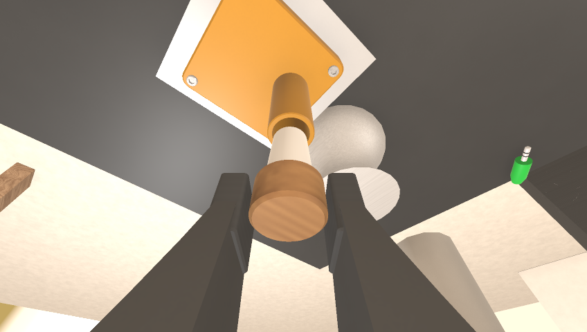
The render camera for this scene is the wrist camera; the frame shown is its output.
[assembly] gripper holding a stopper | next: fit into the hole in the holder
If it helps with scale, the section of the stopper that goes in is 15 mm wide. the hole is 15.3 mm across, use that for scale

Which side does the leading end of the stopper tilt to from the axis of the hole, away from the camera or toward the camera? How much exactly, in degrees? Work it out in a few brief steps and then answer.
If it were straight, the stopper would be seen about 35° from end-on
It's seen about 34° from end-on
Its tail end leans 35 - 34 = 1° toward the camera, so its leading end points away from the camera
Final answer: away, 1 degree
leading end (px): (289, 141)
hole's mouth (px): (290, 134)
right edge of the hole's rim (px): (309, 134)
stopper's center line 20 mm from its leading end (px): (289, 176)
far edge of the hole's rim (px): (291, 149)
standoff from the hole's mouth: 5.9 mm
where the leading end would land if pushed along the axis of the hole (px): (289, 132)
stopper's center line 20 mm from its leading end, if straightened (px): (290, 178)
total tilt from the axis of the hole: 2 degrees
